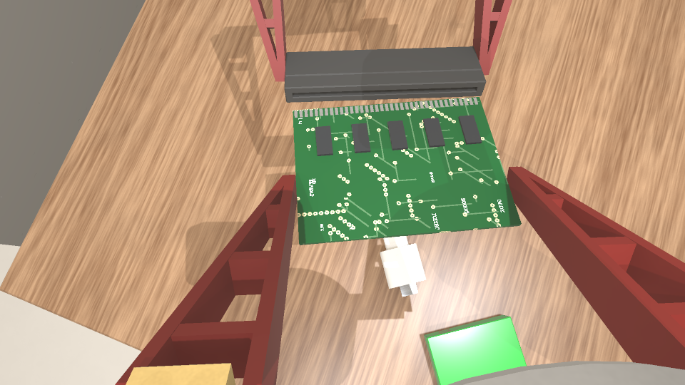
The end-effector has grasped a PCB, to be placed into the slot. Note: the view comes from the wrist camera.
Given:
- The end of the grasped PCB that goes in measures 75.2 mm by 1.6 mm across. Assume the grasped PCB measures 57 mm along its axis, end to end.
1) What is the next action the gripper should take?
Tilt the PCB's back end 6 deg to the near side, pivoting on its leading end. Then push it straight in.
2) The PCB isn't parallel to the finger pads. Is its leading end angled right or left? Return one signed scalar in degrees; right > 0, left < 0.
-3
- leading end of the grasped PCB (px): (386, 104)
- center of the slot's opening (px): (385, 92)
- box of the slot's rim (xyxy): [295, 87, 474, 97]
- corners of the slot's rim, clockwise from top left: (295, 93), (474, 87), (473, 91), (295, 97)
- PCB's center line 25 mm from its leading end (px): (396, 155)
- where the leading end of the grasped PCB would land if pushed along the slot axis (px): (385, 92)
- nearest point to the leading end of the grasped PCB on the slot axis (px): (386, 104)
